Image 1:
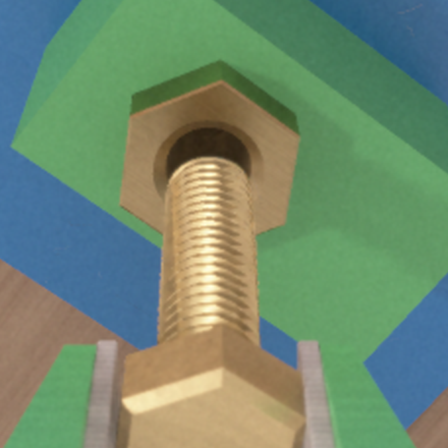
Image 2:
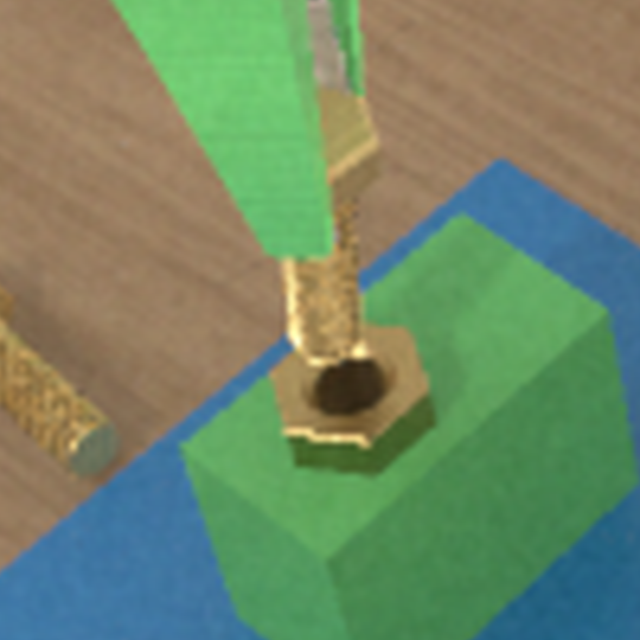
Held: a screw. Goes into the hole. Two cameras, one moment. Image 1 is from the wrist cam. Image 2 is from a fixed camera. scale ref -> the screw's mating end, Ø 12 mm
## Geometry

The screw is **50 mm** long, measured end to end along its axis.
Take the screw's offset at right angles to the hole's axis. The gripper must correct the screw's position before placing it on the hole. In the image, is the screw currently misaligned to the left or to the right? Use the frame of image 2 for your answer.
To the left

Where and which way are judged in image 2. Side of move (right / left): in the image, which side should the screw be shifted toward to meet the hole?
Right

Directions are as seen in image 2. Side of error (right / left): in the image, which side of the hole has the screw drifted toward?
Left

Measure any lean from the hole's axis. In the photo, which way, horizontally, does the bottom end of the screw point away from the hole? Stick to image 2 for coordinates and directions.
Left

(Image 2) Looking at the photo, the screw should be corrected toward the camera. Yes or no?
Yes

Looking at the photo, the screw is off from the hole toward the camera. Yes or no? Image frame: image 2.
No

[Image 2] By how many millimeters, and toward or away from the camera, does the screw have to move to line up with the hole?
0.7 mm toward the camera.

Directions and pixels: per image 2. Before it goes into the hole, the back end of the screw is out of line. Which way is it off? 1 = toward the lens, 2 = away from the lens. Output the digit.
1

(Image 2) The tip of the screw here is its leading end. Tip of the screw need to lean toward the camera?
Yes

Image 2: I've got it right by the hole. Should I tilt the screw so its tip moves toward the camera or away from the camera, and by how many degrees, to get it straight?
Tip toward the camera, 3°
